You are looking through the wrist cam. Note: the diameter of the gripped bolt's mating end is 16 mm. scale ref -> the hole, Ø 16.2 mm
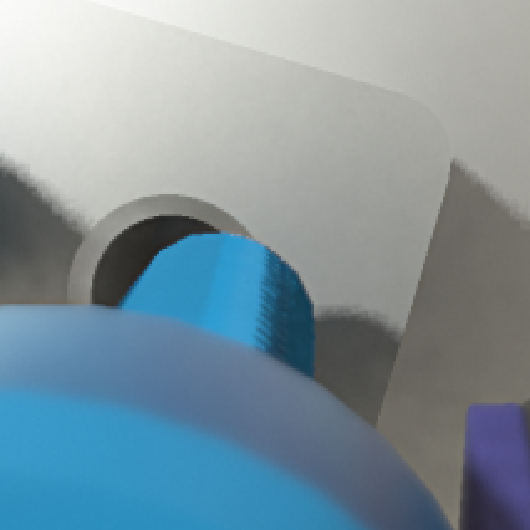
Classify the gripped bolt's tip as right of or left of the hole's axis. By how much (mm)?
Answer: Right, 6.1 mm

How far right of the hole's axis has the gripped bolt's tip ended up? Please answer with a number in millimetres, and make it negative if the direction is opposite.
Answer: 6.1

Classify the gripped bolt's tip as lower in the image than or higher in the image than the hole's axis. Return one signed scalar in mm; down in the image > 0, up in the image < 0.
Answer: -0.3

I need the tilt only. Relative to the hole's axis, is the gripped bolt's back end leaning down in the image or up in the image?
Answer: Down

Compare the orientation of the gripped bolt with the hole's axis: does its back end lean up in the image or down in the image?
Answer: Down
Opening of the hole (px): [171, 303]
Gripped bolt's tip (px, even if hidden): [221, 326]
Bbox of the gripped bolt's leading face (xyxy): [135, 238, 307, 409]
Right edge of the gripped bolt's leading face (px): [307, 326]
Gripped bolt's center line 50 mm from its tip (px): [155, 516]
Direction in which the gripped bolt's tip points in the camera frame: [0.01, -0.39, 0.92]

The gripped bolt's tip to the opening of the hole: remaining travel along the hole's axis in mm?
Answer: Can't tell exactly from nearly end-on: about 10 to 25 mm. A look from the side would settle it.
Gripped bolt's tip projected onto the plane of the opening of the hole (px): [234, 299]
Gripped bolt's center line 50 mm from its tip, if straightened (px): [153, 460]
